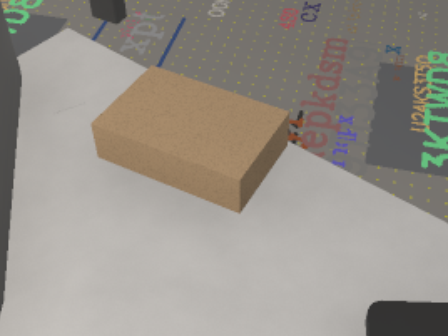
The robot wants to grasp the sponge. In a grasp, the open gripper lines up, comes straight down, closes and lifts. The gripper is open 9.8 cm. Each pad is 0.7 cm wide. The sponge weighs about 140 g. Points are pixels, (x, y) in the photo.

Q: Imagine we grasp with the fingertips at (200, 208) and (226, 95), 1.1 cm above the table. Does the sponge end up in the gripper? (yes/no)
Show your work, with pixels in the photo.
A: Way in: clear.
The fingers overlap it by 1.7 cm from their tips.
Width at the pads: 6.3 cm
Once gripped, the pads press on it head-on.
Weight: about 140 g
Center of mass: (192, 134), 1.5 cm horizontally from the middle of where it's gripped
The pads can hold that.
Answer: yes
